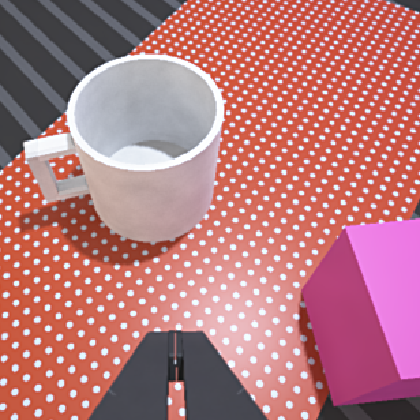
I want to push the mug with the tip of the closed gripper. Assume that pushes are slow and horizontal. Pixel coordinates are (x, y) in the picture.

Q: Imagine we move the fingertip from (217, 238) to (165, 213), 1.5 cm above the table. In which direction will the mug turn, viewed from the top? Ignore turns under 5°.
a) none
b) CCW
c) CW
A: c
